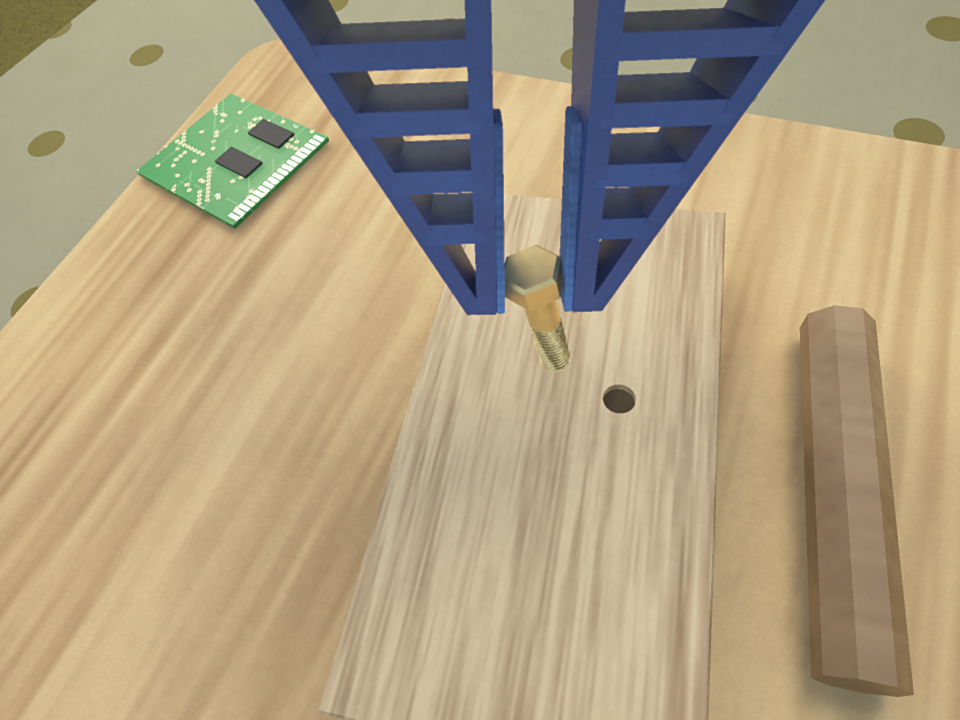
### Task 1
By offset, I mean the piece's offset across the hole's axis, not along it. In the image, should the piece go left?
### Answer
No
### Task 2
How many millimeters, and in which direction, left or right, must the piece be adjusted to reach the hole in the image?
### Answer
11.8 mm, right
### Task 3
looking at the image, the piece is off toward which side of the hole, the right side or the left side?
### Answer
the left side
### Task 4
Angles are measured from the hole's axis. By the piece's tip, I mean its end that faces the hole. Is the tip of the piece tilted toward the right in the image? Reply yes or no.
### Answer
yes
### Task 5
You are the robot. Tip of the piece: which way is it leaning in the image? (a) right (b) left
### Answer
a
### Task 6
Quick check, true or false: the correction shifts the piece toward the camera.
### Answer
False
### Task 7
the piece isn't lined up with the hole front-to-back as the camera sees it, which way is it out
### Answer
forward, toward the camera
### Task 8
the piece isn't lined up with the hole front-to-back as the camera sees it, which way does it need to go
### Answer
back, away from the camera
